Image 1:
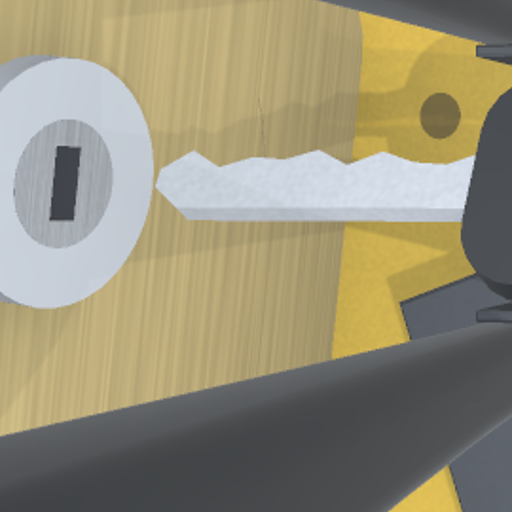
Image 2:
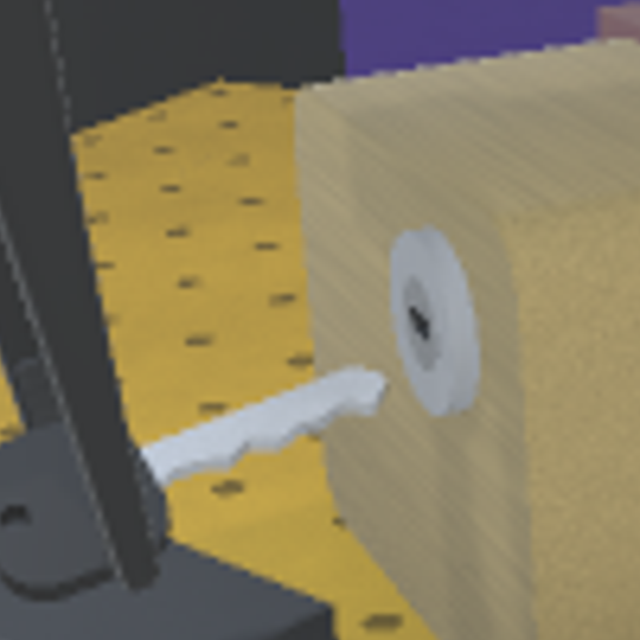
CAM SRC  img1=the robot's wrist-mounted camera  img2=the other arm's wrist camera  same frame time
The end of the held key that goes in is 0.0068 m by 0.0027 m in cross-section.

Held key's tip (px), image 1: (164, 184)
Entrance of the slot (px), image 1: (65, 183)
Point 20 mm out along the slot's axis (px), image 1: (231, 207)
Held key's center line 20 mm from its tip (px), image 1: (346, 184)
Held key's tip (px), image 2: (382, 383)
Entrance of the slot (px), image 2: (420, 324)
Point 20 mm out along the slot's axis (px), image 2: (275, 351)
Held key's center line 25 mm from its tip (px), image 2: (210, 450)
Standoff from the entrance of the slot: 6.1 mm
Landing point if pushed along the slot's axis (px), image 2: (425, 374)
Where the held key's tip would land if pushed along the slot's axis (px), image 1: (116, 177)
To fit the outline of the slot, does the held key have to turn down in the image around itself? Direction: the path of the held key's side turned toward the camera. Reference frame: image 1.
Yes
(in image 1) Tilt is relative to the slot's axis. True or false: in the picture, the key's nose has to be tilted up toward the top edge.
True
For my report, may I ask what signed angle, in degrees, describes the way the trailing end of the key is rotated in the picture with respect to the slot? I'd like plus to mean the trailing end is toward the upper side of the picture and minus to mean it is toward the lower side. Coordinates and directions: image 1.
+7.3°
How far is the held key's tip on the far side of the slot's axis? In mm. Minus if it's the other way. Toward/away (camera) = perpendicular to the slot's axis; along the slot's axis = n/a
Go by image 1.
6.9
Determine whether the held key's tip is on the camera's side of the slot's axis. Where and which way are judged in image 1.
No
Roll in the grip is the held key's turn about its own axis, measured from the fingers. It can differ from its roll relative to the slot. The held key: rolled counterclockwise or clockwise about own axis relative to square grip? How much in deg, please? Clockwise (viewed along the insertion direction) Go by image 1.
30.2 degrees clockwise
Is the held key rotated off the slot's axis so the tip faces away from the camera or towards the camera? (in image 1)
Towards
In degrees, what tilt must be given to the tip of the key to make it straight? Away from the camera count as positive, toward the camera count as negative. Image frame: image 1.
+7.3°
